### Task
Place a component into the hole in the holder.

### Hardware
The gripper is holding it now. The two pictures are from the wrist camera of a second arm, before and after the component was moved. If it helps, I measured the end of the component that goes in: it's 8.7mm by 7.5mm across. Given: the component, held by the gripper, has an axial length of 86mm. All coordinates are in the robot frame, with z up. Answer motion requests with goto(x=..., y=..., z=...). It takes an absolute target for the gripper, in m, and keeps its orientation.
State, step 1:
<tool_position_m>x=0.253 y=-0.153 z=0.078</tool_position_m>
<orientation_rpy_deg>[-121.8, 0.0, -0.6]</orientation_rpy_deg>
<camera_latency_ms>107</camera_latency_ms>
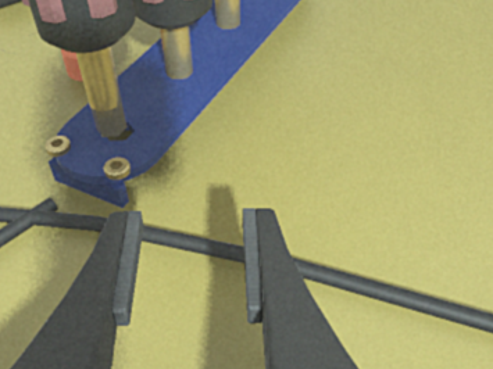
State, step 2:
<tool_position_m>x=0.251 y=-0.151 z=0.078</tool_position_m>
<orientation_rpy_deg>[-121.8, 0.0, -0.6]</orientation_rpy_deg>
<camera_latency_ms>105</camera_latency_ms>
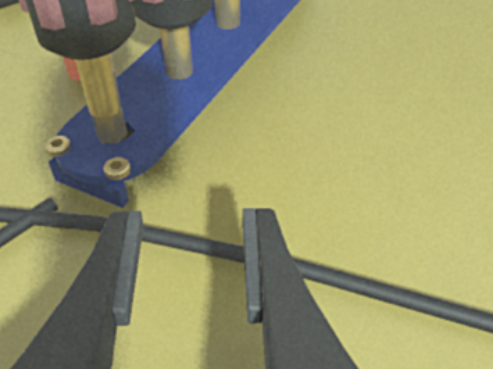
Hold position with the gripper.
goto(x=0.251, y=-0.151, z=0.078)
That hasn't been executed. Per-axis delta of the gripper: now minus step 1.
x=-0.002 y=0.002 z=0.000
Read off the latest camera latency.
105 ms
